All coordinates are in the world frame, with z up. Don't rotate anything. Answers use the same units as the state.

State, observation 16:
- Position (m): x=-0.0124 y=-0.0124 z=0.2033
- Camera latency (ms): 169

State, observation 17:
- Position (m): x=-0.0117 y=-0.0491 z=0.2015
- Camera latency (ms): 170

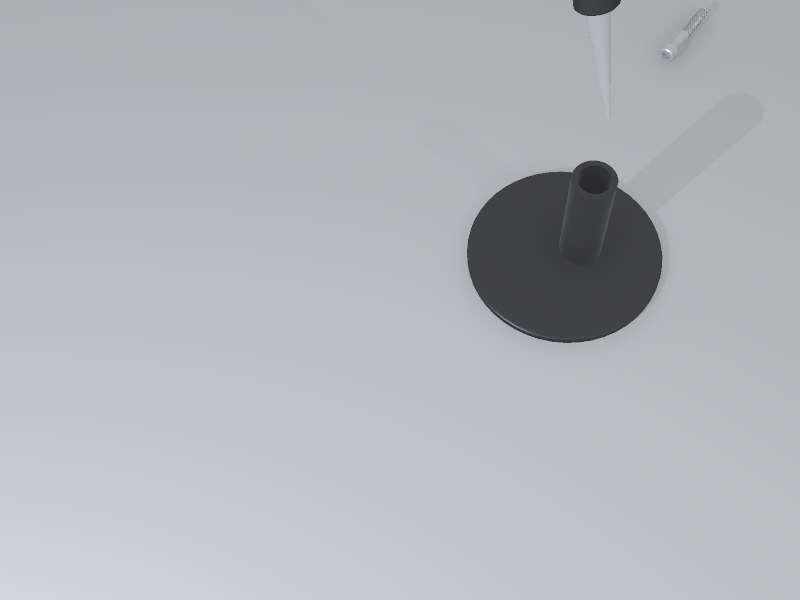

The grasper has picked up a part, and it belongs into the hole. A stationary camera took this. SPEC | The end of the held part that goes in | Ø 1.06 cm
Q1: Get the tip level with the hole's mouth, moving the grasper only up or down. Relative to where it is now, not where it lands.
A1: x=0.0000 y=0.0000 z=-0.0426

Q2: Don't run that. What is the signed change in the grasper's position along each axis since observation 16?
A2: x=0.0007 y=-0.0367 z=-0.0018

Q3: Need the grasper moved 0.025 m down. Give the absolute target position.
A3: x=-0.0117 y=-0.0491 z=0.1765
